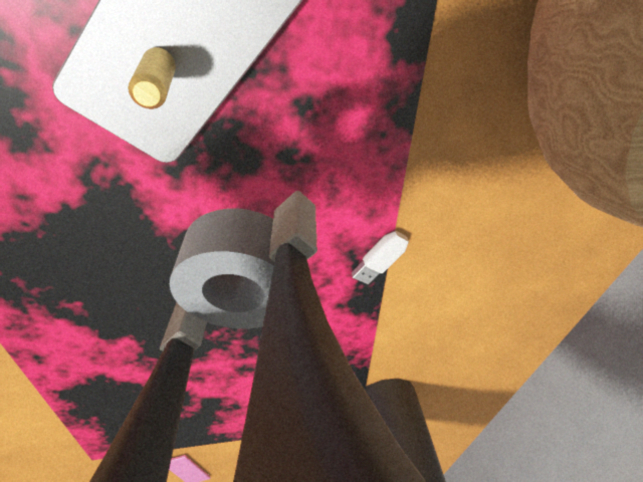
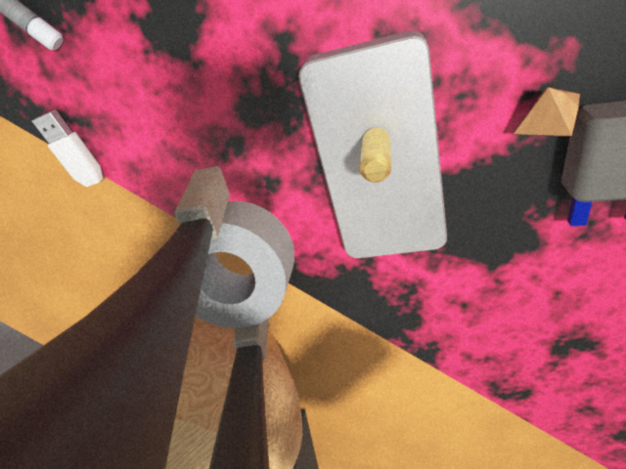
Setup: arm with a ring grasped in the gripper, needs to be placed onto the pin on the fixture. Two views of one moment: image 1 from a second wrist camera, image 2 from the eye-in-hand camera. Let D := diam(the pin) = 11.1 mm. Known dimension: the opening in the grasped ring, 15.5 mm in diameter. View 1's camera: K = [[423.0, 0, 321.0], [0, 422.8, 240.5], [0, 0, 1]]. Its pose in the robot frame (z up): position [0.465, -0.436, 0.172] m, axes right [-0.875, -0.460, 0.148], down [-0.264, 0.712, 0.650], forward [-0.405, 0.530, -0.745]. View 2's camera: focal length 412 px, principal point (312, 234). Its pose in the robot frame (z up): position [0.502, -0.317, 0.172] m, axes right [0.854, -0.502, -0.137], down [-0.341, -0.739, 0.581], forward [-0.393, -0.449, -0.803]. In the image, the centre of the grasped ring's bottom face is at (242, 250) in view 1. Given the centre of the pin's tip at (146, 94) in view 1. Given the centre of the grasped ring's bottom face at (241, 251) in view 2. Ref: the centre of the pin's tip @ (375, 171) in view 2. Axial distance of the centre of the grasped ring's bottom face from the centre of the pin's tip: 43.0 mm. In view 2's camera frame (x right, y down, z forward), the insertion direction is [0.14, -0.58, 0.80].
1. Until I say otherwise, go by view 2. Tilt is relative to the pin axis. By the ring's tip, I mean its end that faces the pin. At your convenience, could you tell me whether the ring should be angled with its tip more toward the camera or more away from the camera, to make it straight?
Toward
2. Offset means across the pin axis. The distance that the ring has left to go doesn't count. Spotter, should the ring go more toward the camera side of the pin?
Yes
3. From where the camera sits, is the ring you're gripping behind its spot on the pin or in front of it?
Behind
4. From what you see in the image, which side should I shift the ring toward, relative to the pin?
The right
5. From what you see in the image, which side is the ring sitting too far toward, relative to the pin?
The left
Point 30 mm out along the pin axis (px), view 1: (127, 141)
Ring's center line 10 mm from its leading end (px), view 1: (236, 278)
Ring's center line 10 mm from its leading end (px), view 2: (231, 268)
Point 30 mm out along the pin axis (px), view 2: (373, 218)
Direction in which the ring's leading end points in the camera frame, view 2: [0.11, -0.43, 0.90]
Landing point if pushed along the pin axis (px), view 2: (273, 179)
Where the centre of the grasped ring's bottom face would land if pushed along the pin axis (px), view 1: (241, 168)
